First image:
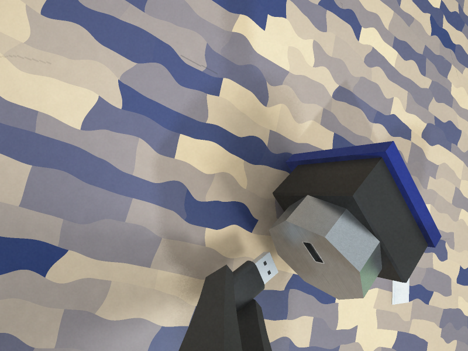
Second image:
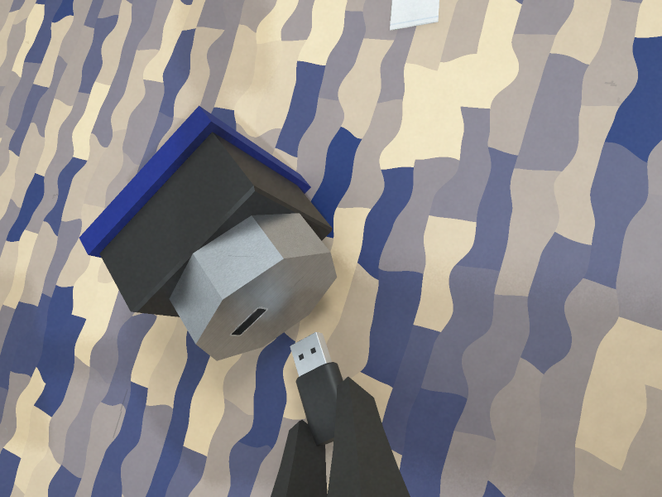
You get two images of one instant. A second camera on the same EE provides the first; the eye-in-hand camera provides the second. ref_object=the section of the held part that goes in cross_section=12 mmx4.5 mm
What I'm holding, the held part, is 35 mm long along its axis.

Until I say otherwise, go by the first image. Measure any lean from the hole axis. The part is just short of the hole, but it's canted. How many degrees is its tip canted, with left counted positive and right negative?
-8°
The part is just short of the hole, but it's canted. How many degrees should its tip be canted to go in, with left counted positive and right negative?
+8°
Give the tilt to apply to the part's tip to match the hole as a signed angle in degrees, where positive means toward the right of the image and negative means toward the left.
-8°
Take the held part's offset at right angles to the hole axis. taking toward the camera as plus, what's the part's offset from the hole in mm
-22 mm
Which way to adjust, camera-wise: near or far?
Near.
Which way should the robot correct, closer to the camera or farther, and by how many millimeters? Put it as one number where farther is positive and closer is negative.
-22 mm
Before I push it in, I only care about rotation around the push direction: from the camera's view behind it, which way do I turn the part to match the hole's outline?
Clockwise
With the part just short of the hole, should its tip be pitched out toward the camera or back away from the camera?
Out toward the camera
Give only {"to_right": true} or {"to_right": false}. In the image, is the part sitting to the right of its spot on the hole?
{"to_right": false}
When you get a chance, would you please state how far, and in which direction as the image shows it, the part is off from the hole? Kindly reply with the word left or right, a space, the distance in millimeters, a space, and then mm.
left 13 mm
